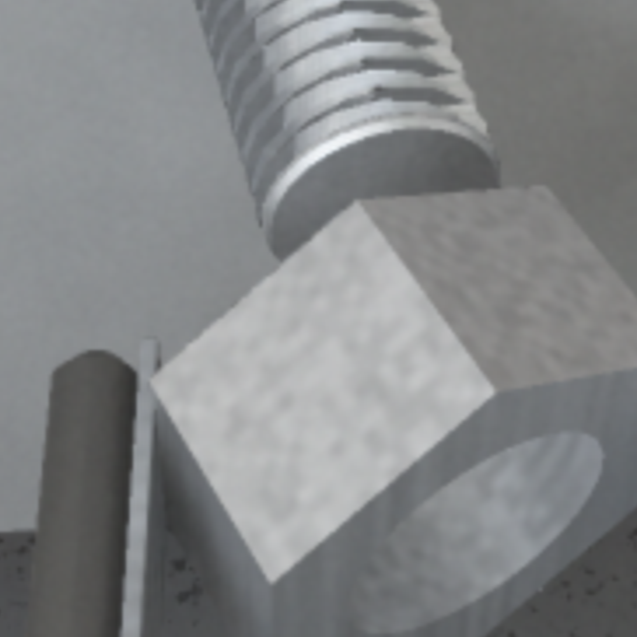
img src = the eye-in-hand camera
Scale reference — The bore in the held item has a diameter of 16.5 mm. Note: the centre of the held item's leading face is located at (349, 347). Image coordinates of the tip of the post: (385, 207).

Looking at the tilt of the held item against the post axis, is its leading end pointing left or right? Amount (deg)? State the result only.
left, 15°

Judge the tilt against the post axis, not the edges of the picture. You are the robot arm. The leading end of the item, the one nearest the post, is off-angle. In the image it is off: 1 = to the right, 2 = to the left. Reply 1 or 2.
2

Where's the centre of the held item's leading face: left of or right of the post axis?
left

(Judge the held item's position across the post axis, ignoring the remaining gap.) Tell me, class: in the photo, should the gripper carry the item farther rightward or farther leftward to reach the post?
It should carry it farther rightward.

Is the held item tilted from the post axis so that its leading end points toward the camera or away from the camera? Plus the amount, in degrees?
toward, 7°

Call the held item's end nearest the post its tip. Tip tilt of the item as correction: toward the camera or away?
As correction, the tip should be tilted 7° away from the camera.

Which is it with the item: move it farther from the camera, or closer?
Move it farther from the camera, 2 mm.

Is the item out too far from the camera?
No
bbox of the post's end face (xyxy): [272, 128, 495, 282]
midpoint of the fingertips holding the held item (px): (409, 402)
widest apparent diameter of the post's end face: 232 px
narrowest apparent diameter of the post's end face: 141 px
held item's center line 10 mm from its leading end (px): (442, 482)
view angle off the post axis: 53°
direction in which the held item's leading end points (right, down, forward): [-0.50, -0.63, 0.60]
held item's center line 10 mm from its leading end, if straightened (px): (396, 494)
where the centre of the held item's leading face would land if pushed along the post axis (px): (308, 215)
